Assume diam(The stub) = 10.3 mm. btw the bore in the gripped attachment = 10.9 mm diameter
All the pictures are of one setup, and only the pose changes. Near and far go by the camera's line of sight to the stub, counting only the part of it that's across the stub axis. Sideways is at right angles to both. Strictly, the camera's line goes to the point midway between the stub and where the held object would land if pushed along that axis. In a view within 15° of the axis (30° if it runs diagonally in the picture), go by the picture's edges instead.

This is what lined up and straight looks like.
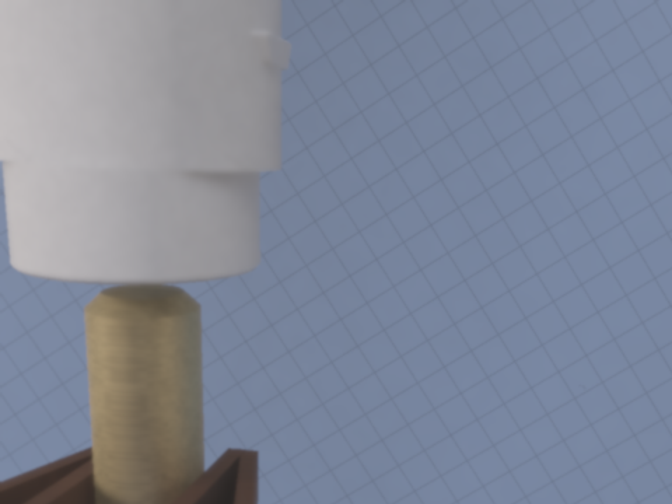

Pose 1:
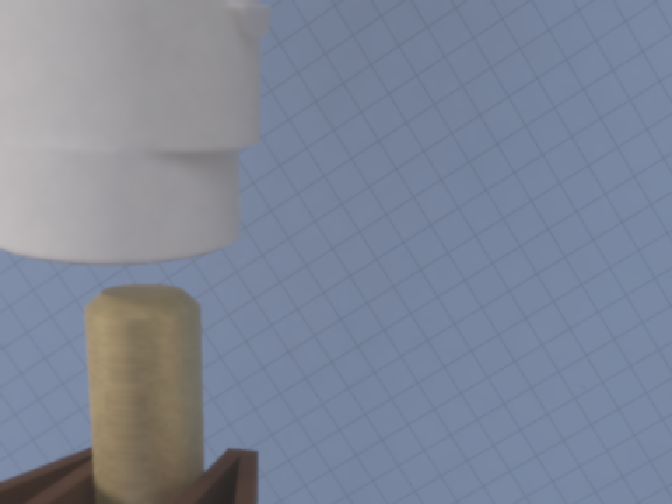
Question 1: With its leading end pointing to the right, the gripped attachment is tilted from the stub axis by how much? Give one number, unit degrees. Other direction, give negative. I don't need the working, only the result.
+1

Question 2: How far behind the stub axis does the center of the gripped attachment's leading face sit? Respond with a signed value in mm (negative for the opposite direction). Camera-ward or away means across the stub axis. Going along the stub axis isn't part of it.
+1

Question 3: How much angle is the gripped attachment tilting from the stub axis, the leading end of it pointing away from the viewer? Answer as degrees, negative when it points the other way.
+7
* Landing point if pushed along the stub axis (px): [122, 290]

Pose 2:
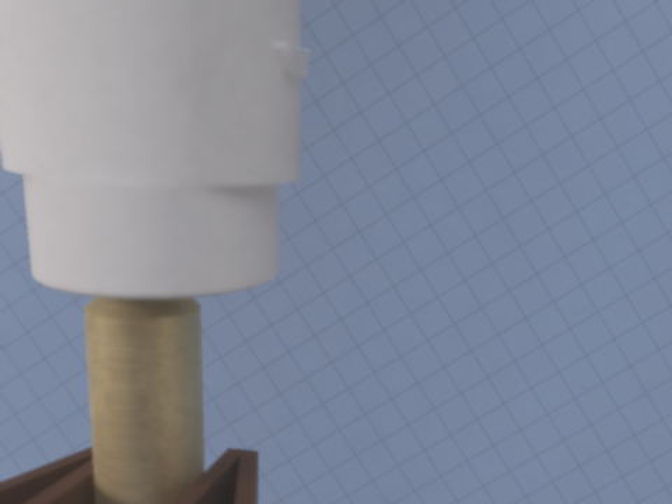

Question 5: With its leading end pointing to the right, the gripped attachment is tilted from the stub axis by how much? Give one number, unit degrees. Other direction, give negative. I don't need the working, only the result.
+1

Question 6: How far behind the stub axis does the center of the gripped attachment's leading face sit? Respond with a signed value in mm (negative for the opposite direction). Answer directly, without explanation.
-1

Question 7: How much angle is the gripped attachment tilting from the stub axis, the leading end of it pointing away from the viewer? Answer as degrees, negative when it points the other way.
+2
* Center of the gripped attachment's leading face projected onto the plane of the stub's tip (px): [162, 292]

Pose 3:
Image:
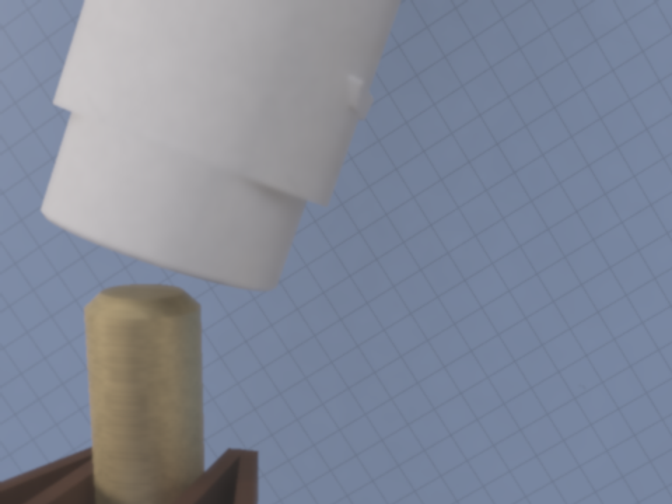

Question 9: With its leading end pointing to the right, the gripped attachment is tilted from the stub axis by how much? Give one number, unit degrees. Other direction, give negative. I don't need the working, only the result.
-19

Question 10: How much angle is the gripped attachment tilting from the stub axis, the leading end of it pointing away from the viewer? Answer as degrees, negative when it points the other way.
-1
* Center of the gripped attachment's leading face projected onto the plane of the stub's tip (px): [165, 291]

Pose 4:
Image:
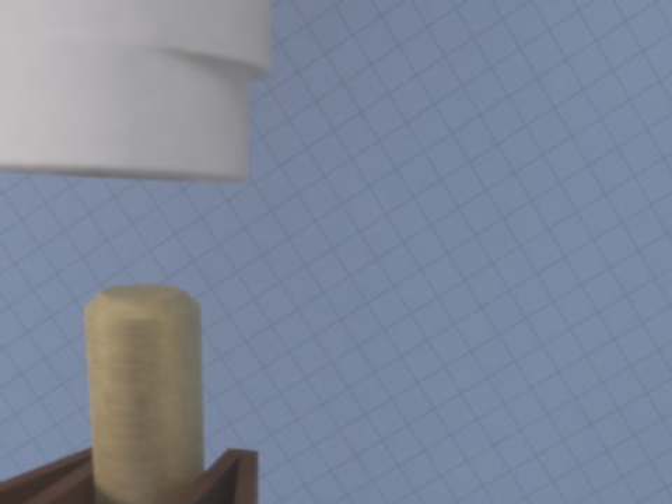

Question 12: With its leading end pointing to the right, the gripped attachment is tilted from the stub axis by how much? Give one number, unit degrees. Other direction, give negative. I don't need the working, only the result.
-1

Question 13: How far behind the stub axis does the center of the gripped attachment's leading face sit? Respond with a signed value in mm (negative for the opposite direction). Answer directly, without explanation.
-3

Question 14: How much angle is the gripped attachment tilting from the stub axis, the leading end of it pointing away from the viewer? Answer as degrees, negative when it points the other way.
-6
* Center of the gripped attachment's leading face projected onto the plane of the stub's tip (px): [127, 297]

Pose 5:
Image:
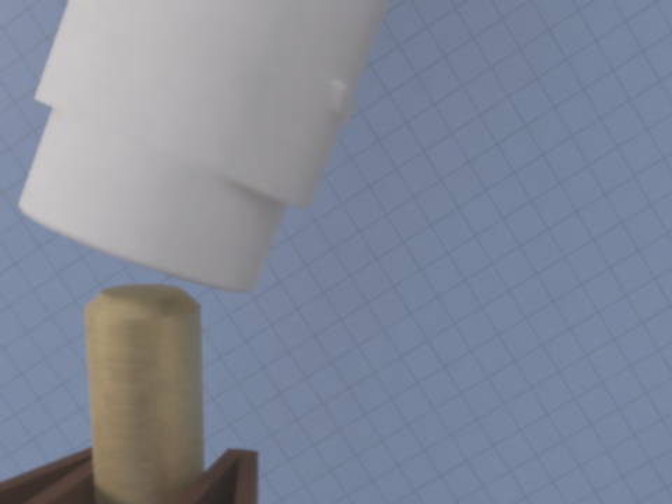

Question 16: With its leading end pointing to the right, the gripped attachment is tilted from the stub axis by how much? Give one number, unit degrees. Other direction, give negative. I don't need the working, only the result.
-21

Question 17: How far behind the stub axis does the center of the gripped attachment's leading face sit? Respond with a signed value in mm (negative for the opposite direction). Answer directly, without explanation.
0

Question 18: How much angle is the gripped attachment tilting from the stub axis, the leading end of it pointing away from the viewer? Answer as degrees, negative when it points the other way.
-1
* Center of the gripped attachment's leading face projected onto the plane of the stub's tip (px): [144, 290]

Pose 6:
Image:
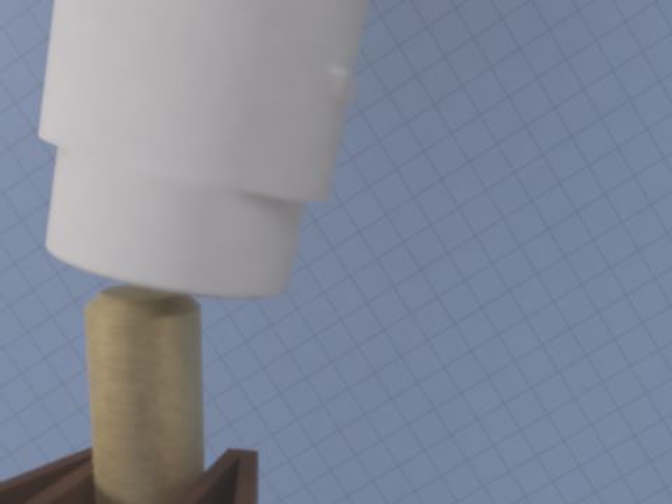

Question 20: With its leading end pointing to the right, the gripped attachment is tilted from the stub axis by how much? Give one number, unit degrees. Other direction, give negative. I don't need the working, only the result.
-10
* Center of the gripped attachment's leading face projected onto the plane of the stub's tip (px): [174, 292]
